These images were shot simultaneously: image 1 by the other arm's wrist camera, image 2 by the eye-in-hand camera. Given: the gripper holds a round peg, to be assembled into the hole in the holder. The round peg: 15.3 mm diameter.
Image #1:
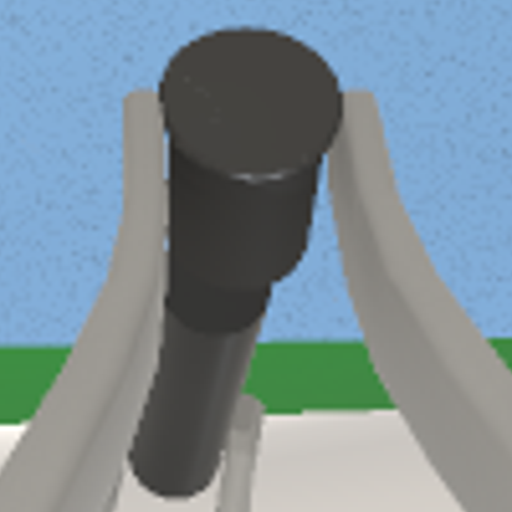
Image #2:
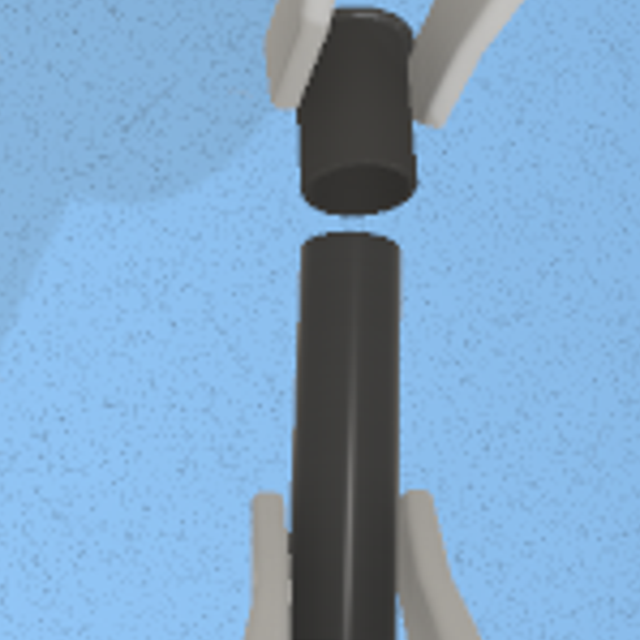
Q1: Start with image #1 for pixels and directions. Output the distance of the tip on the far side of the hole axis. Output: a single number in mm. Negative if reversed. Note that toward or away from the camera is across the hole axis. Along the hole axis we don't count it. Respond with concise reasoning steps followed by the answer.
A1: Image #1: tip at (214, 281), hole at (237, 228)
Image #2: tip at (350, 251), hole at (359, 191)
Let g be the gap along the axis, d the offset away from image #1's camera, and s the offset to the right in image #1
s ≈ -2.4 mm
In image #1 it looks 7.4 mm out along the axis: 0.54 g - 0.84 d - 0.01 s = 7.4
In image #2 it looks 9.0 mm out along the axis: 0.88 g + 0.46 d + 0.11 s = 9.0
Solving: g = 11.3 mm, d = -1.5 mm
Final answer: -1.5

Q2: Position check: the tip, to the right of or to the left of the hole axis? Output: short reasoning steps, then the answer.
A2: Tip at (214, 281), hole at (237, 228)
Gap along the axis ≈ 11.3 mm
Pushed straight in, it lands at (218, 235)
Its miss has a component of 18.6 px to the left
Scale that way ≈ 7.82 px/mm
Offset = 18.6 / 7.82 = 2.4 mm
Final answer: Left

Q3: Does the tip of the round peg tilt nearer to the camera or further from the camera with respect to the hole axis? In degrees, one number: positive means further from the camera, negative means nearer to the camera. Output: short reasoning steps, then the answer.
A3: Tip at (214, 281)
50 mm back along its center line: (179, 429)
If it were straight, that would be at (200, 448)
The difference has a component of 15.8 px further from the camera
At about 6.08 px/mm, that's 15.8 / 6.08 = 2.6 mm
Its back end leans asin(2.6 / 50) = 3° that way, so its tip points nearer to the camera
Final answer: -3

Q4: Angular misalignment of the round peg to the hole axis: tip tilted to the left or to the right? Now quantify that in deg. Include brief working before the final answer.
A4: Tip at (214, 281)
50 mm back along its center line: (179, 429)
If it were straight, that would be at (200, 448)
The difference has a component of 23.3 px to the left
At about 6.36 px/mm, that's 23.3 / 6.36 = 3.7 mm
Its back end leans asin(3.7 / 50) = 4° that way, so its tip points to the right
Final answer: Right, 4 degrees
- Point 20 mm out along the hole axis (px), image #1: (229, 307)
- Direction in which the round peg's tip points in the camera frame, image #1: [0.06, -0.66, -0.75]
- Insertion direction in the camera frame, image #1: [-0.01, -0.71, -0.71]
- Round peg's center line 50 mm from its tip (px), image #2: (342, 582)
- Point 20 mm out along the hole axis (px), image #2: (367, 307)
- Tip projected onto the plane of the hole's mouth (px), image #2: (346, 186)

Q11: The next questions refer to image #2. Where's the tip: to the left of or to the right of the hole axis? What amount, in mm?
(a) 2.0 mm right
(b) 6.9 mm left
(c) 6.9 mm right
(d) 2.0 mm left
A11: d

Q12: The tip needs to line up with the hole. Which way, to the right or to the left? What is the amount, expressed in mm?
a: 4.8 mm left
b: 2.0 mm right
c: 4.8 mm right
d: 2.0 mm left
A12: b
